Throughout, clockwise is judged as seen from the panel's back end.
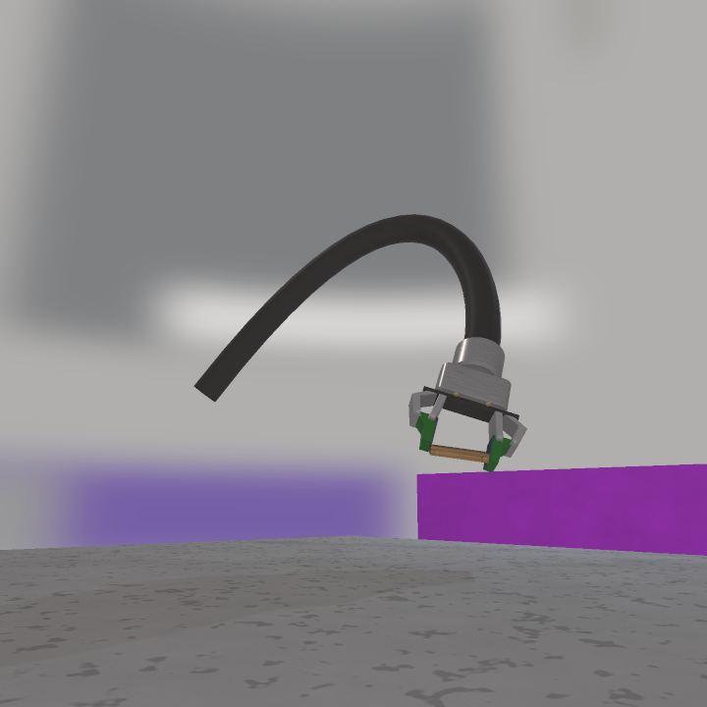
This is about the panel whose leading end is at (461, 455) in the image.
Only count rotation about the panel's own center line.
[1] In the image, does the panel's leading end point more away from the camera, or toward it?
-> toward

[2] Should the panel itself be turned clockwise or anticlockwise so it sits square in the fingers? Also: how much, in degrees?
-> 10° anticlockwise
